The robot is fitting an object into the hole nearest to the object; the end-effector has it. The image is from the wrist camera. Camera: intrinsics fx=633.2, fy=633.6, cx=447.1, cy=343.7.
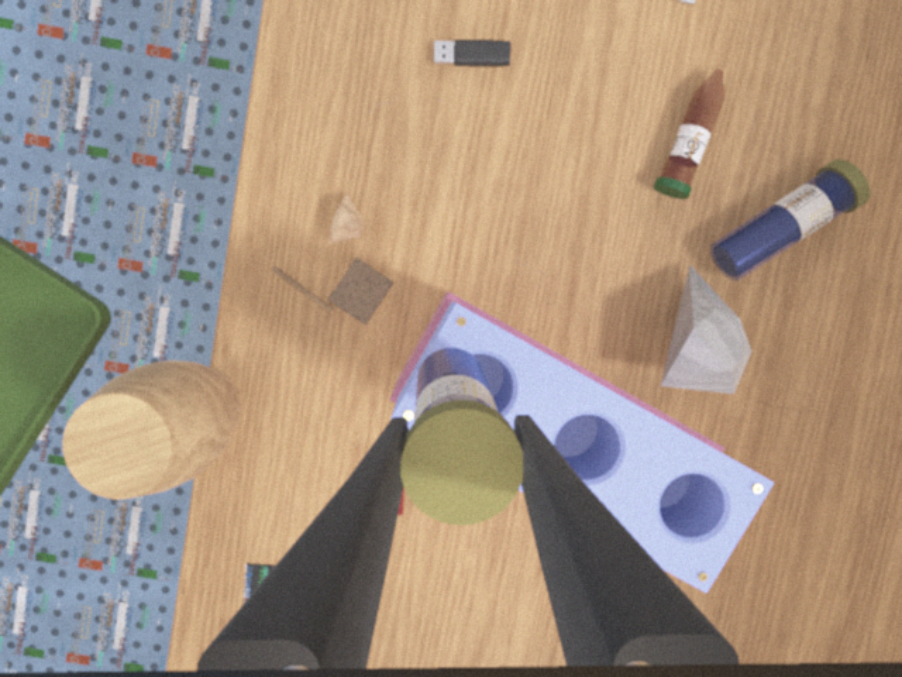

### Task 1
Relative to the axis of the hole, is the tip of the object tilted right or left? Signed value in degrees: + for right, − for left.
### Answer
0

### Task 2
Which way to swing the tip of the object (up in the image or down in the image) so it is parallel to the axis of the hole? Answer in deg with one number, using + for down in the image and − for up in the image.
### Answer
7

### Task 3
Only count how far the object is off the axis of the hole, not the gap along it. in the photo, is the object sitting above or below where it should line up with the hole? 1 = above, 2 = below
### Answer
1

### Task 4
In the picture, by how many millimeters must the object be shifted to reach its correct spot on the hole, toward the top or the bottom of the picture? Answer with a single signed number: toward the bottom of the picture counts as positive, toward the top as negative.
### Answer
+5 mm
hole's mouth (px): (480,388)
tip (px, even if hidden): (450,380)
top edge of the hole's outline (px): (480,354)
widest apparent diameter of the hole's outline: 68 px
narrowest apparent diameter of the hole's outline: 67 px
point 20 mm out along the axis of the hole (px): (483,396)
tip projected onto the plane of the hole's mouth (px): (450,376)
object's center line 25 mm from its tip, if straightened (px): (452,390)
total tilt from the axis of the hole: 7°
